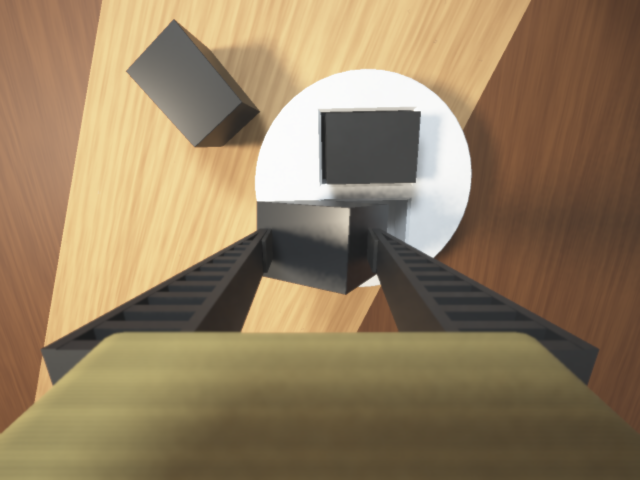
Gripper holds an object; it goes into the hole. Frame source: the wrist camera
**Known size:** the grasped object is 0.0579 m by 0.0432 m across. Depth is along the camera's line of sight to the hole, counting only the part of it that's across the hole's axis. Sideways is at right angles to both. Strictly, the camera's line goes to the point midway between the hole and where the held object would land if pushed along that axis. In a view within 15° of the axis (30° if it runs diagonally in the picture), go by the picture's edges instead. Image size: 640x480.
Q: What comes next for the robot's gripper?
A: Swing the object's rear end 23.6° right and 20.5° farther from the camera, pivoting on its leading end. Shift the object 12.2 mm right and 11.3 mm farther from the camera. Then slide it straight in.
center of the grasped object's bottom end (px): [346, 232]
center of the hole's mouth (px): [364, 232]
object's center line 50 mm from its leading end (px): [309, 242]
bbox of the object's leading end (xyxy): [310, 199, 389, 269]
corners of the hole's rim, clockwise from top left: [322, 201], [408, 200], [404, 262], [323, 263]
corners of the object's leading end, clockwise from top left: [312, 199], [389, 204], [384, 269], [310, 257]
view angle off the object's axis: 25.5°
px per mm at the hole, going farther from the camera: 1.2
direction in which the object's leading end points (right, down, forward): [0.49, -0.13, 0.86]
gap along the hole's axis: 19.2 mm
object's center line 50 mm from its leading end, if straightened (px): [354, 258]
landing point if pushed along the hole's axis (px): [344, 225]
